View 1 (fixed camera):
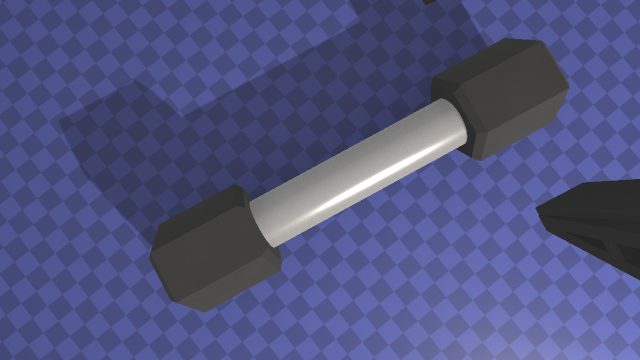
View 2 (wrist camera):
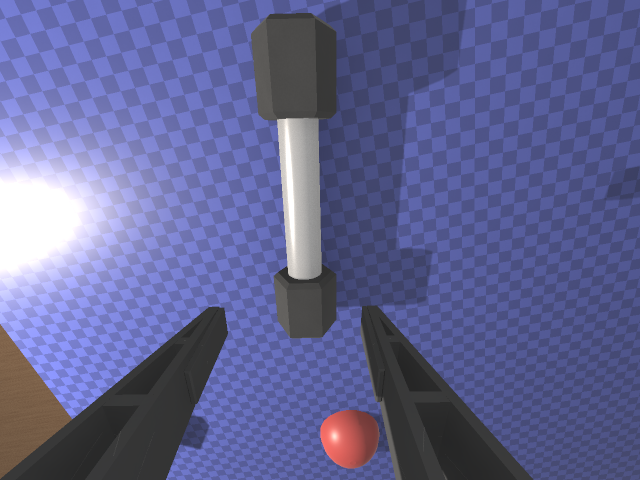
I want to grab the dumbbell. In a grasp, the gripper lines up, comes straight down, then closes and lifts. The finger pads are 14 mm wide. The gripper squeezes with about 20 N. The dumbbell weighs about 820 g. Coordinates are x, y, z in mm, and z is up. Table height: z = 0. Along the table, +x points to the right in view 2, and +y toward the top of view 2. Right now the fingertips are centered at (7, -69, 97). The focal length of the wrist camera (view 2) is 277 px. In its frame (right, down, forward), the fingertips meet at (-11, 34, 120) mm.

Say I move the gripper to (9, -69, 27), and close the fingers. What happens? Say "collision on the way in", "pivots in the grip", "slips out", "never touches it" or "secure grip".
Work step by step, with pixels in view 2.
Open fingertips: (262, 253) and (348, 253)
Their height above the table: 27 mm
Way in: clear.
The fingers overlap it by 5 mm from their tips.
They meet a corner or a slope.
That's too steep for friction to hold.
Answer: slips out
